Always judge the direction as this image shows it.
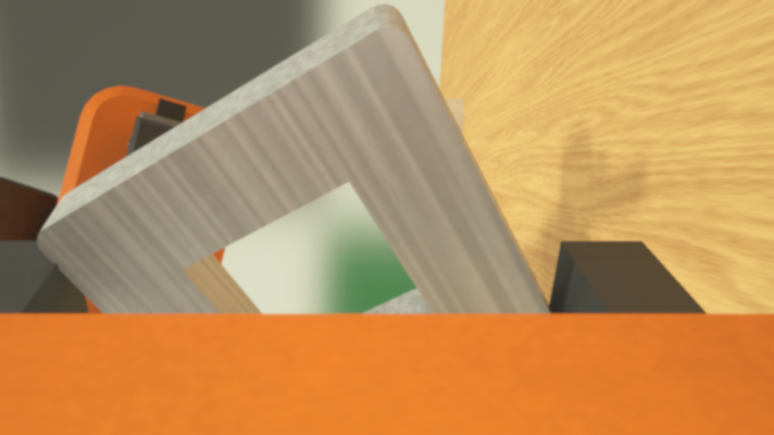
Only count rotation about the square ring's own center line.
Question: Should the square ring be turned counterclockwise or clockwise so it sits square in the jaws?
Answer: clockwise
